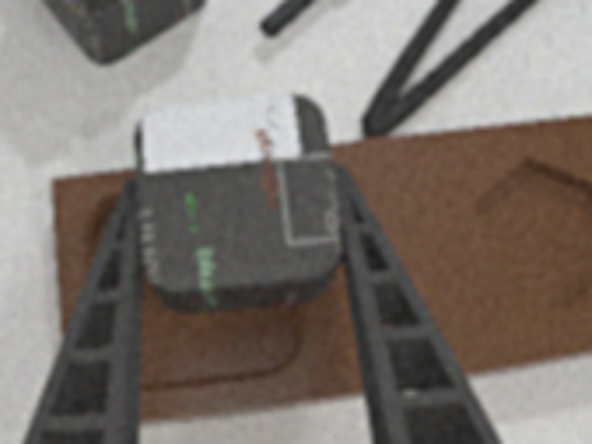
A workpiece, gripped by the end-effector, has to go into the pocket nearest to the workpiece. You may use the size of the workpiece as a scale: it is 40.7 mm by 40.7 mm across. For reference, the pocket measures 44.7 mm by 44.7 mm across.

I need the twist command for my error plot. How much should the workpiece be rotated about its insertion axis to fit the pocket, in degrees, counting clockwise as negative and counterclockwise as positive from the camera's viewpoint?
2°
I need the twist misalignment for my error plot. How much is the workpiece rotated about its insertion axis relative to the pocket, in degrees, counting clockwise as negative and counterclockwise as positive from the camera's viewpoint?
-2°
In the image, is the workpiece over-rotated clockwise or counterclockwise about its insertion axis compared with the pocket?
clockwise
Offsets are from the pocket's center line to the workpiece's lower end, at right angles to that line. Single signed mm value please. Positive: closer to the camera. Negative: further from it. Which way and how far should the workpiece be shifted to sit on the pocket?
12.4
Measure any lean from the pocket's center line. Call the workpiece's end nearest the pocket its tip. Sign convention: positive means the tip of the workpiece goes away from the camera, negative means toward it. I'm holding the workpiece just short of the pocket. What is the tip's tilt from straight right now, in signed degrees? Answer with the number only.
3
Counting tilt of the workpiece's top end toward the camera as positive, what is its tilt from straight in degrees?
3°
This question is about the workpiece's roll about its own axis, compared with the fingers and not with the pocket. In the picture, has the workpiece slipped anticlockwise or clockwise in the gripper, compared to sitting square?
anticlockwise
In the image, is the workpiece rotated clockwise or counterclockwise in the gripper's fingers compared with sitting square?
counterclockwise
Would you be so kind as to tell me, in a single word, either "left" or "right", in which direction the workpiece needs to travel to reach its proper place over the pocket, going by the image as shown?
left
